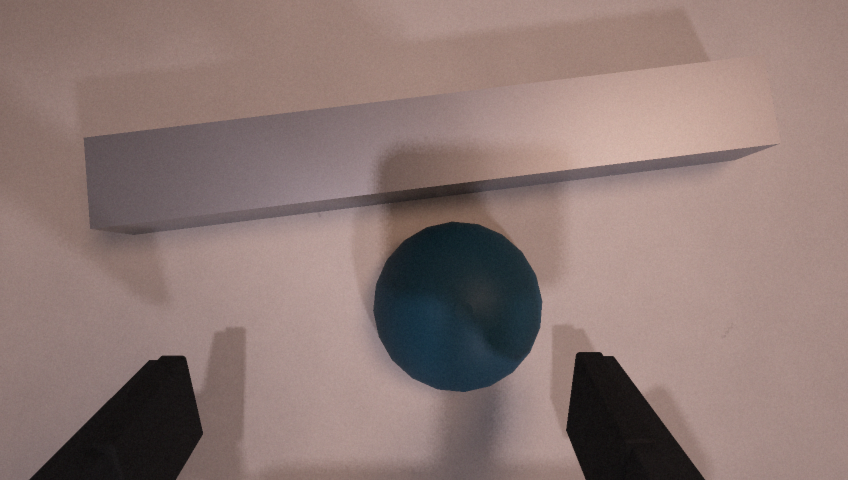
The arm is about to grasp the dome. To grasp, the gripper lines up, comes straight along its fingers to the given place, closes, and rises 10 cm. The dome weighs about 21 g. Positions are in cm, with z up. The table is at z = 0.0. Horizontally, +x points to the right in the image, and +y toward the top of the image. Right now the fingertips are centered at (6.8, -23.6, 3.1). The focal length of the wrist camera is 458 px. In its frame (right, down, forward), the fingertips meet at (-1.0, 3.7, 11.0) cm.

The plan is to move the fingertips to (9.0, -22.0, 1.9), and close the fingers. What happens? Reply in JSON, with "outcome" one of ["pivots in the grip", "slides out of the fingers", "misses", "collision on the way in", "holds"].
{"outcome": "slides out of the fingers"}

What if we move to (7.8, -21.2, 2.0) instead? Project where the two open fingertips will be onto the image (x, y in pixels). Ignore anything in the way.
(256, 291) and (590, 288)

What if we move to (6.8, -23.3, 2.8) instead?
(201, 381) and (566, 378)
